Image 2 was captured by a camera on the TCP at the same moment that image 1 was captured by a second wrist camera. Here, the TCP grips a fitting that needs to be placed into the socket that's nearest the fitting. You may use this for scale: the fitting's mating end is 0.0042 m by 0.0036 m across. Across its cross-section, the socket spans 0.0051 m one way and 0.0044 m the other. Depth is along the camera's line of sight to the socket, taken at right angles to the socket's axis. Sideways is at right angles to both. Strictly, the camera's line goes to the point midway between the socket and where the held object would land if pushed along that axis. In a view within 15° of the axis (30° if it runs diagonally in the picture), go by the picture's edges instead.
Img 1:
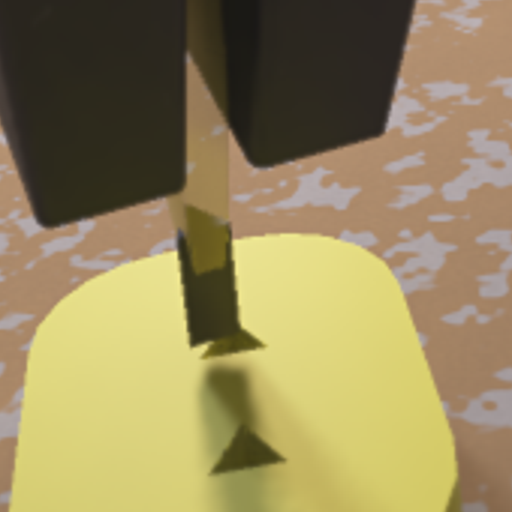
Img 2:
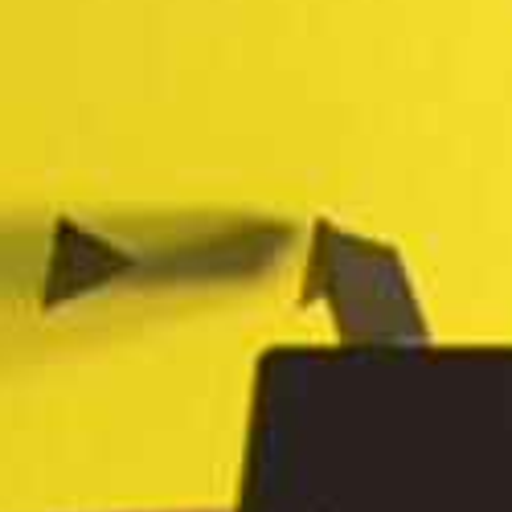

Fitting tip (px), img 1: [209, 331]
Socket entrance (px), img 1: [232, 341]
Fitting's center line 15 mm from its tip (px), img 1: [191, 169]
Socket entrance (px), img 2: [334, 264]
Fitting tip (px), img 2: [346, 254]
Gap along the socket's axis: 2 mm
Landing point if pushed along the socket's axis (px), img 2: [335, 236]
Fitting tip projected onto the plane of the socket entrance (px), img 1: [213, 347]

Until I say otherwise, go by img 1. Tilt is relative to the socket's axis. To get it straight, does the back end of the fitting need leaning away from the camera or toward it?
Away from the camera

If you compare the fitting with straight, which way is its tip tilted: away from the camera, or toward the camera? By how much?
Away from the camera, 7 degrees

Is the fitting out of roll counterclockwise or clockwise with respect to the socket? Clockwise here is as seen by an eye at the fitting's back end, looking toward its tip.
Counterclockwise

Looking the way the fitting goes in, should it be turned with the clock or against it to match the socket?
With it

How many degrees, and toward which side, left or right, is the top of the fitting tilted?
5 degrees, right

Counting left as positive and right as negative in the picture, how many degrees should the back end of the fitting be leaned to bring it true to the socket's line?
5°

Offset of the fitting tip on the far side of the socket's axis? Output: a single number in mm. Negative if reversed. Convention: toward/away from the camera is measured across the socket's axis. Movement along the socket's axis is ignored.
0

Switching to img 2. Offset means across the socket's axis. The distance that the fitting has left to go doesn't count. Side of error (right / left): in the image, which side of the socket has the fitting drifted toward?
Right

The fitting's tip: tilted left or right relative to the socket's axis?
Right

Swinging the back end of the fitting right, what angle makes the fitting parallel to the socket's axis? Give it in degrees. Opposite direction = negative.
+9
